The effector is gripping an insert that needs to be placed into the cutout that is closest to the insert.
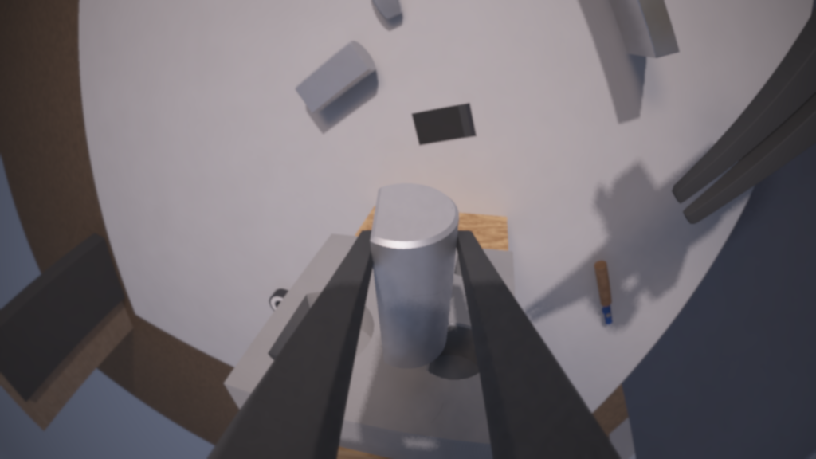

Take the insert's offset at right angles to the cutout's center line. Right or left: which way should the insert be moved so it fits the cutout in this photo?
right

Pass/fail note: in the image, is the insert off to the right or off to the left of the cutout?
Off to the left

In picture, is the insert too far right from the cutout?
No

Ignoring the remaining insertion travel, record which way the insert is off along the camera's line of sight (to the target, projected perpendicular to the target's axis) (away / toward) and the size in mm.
Toward, 6.1 mm

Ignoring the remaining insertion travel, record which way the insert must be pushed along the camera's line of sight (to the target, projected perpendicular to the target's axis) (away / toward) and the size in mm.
Away, 6.1 mm

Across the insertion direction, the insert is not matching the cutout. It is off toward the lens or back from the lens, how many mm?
Toward the lens, 6.1 mm.

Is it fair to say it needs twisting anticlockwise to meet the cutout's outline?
No

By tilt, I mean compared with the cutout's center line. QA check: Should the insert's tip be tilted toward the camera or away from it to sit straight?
The tip should be tilted 9° toward the camera.
